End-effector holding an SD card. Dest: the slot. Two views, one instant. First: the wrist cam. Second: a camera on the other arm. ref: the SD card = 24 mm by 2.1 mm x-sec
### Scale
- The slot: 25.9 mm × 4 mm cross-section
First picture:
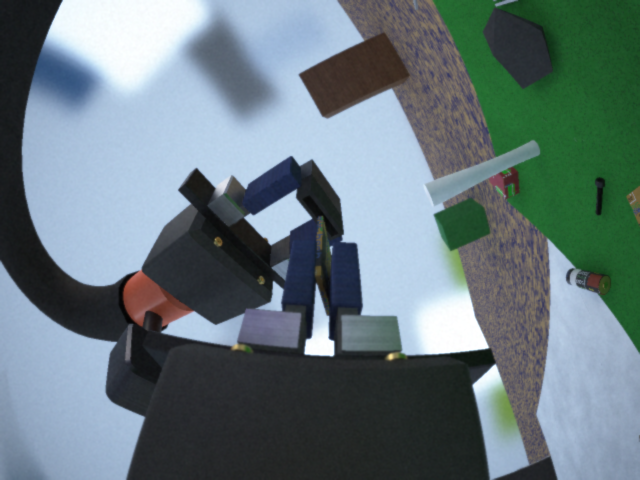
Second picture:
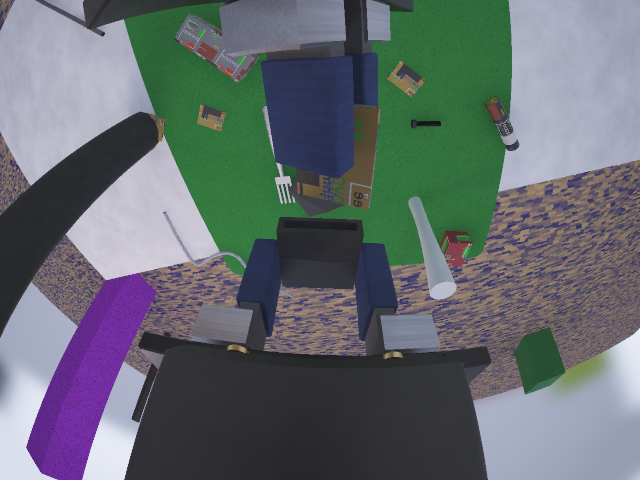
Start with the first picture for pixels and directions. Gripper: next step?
Turn the SD card 21° anticlockwise, as seen from its back end. Move the SD card 1.7 mm to the left and 3.2 mm nearer to the camera. Then guide it straight in.

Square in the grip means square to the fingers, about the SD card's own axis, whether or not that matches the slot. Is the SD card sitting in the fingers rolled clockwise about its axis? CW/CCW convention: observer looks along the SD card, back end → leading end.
No
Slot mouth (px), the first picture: (321, 217)
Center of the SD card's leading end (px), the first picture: (325, 238)
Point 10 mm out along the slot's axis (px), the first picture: (321, 231)
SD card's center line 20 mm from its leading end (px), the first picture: (324, 272)
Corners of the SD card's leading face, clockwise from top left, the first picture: (317, 216), (322, 215), (332, 257), (327, 257)
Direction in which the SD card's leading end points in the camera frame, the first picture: [0.05, -0.64, 0.77]
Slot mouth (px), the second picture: (320, 225)
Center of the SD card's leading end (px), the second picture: (332, 200)
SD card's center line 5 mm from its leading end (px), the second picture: (333, 187)
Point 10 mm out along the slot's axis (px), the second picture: (321, 201)
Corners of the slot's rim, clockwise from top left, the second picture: (284, 220), (357, 223), (357, 230), (282, 227)
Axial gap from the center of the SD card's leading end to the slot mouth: 10.9 mm
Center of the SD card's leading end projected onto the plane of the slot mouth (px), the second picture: (330, 225)
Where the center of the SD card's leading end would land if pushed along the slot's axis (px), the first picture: (325, 222)

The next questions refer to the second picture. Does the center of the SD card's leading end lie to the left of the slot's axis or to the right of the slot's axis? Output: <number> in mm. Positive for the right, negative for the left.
+3.6

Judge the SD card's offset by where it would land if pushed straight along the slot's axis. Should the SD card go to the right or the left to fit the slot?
It should go to the left.
